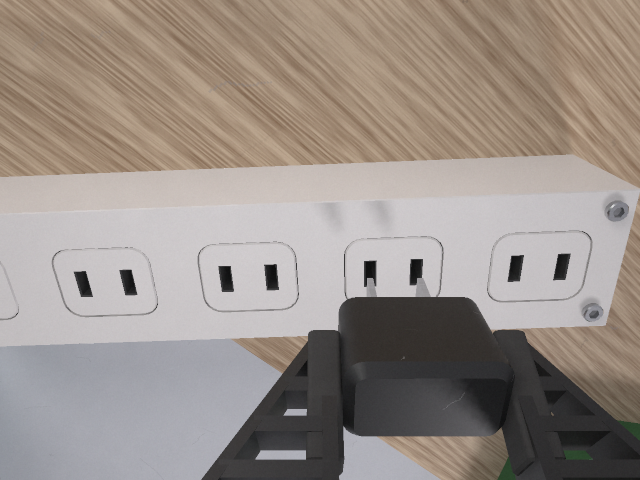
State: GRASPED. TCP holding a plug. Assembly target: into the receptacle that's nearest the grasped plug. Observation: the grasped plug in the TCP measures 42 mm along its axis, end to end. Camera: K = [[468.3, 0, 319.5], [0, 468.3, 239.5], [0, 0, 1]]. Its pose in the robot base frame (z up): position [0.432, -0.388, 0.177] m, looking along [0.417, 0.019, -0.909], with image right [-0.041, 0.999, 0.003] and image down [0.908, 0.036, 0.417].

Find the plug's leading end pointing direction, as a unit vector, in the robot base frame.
[0.00, 0.00, -1.00]
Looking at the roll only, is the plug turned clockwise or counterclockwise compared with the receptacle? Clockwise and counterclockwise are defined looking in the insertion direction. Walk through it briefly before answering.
Across its leading end, its midline runs from (366,288) to (421,288)
Matched to the receptacle, that would run from (366,289) to (421,287)
So it's rolled about 2° clockwise
Answer: clockwise
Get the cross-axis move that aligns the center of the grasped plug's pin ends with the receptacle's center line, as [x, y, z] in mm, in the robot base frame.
[1.2, 1.4, 0.0]
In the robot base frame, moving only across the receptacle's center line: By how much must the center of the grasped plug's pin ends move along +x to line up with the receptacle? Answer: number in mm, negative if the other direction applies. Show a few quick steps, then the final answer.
Move right ≈ 0.9 mm, along [-0.35, 0.94, 0.00]
Move farther from the camera ≈ 1.6 mm, along [0.94, 0.35, 0.00]
x: 0.9 × -0.35 + 1.6 × 0.94 = 1.2 mm
Answer: 1.2
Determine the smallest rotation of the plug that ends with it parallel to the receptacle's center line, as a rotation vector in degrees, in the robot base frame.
[0, 0, 0]
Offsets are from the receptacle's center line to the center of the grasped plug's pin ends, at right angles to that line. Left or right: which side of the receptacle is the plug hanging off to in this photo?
left
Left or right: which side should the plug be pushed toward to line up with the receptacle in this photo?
right
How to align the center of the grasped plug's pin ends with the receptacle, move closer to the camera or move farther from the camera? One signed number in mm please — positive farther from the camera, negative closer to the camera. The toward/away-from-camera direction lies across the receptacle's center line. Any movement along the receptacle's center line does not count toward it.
1.6
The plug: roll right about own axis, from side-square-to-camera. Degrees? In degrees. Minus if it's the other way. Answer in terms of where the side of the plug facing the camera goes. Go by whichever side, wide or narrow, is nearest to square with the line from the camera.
17
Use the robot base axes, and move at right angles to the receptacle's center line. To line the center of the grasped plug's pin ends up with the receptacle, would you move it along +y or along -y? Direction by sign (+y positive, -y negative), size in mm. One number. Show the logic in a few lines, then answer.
Move right ≈ 0.9 mm, along [-0.35, 0.94, 0.00]
Move farther from the camera ≈ 1.6 mm, along [0.94, 0.35, 0.00]
y: 0.9 × 0.94 + 1.6 × 0.35 = 1.4 mm
Answer: 1.4
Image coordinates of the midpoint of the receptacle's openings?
(393,273)
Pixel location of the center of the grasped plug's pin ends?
(394,288)
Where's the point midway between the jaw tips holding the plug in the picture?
(413,341)
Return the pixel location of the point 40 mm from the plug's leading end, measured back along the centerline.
(426,401)
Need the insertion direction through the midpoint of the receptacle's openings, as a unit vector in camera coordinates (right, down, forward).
[0.00, -0.42, 0.91]
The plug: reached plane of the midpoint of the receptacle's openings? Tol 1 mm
no
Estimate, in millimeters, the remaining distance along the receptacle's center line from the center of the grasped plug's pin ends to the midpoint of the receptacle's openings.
10.2 mm
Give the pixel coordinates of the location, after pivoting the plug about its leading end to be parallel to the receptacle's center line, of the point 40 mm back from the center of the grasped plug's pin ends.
(426,401)
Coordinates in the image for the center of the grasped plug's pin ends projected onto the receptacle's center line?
(398,292)
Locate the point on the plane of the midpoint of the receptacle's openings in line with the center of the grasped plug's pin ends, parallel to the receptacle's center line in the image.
(388,269)
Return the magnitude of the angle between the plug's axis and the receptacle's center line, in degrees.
0 degrees
